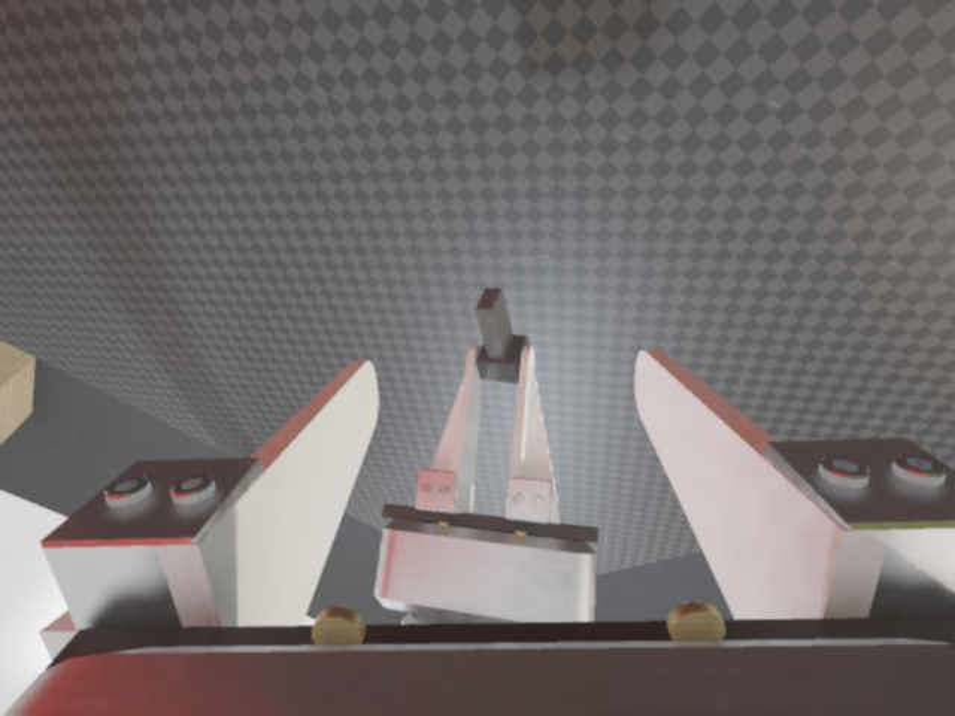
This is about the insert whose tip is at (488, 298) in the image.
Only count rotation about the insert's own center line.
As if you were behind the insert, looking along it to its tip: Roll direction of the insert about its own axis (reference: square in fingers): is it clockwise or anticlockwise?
Anticlockwise
